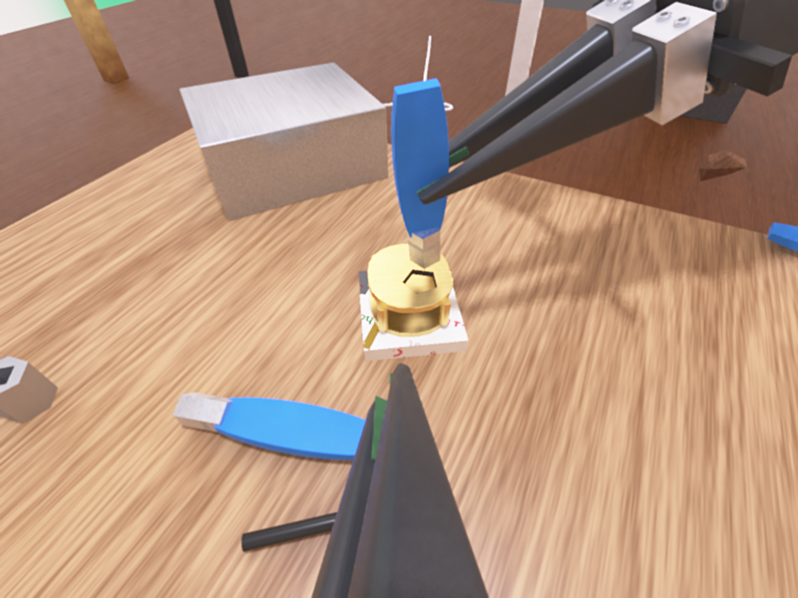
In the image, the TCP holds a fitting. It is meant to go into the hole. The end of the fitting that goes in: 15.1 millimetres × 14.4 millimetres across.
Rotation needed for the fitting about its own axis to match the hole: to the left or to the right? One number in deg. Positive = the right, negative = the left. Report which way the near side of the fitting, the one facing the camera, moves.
-5.7
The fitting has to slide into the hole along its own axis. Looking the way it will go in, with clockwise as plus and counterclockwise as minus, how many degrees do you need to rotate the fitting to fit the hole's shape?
+5.7°
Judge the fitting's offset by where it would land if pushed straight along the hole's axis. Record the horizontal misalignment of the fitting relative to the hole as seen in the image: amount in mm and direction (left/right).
1.7 mm right
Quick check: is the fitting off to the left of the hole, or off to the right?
It's off to the right.
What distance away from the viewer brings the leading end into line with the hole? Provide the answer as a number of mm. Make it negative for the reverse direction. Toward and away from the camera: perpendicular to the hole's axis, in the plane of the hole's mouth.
-7.1
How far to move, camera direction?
7.1 mm toward the camera.
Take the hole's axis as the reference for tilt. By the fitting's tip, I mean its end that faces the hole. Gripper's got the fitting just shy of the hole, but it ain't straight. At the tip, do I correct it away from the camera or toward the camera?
Toward
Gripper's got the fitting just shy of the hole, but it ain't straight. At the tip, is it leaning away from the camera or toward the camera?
Away
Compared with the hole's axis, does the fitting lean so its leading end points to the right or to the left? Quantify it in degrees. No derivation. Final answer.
3.6° right
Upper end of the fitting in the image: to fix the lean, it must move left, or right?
right
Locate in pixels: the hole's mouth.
x=420, y=280
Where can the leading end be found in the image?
x=425, y=257
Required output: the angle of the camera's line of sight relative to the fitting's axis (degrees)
39.5
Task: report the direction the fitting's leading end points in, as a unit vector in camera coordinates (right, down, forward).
[0.08, 0.56, 0.83]
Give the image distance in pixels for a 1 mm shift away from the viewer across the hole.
1.4
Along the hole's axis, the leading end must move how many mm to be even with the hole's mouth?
9.4 mm
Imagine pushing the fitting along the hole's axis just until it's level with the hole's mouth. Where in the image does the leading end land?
x=424, y=271
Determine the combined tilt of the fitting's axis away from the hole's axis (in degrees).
9.9
